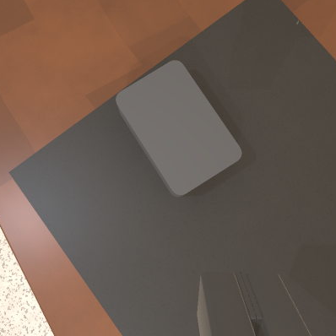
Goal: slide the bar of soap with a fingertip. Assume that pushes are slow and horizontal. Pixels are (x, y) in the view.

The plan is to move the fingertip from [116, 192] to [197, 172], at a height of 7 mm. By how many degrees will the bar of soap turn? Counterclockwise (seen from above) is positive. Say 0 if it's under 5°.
38
